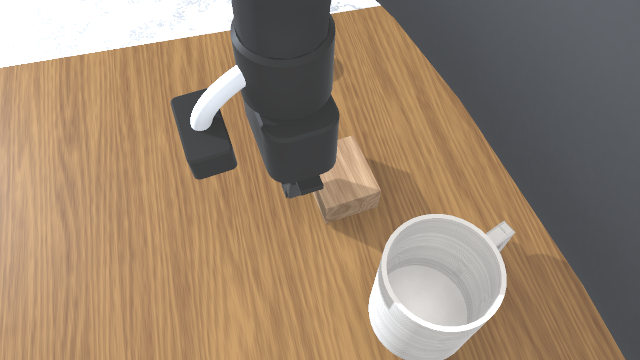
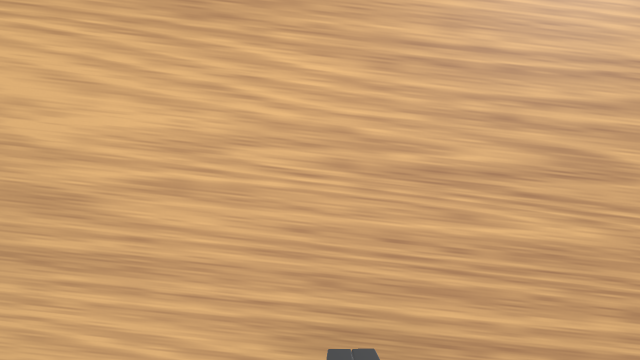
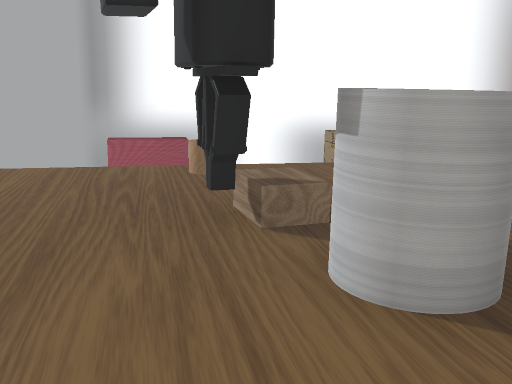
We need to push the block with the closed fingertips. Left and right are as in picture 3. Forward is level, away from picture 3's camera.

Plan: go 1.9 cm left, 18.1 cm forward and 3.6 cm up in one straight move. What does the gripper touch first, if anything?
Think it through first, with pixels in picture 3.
Path of the gripper's tip: [220, 188] to [215, 120]
Height above the table: 2.3 cm to 5.9 cm
Nothing is in the way.
Answer: Nothing
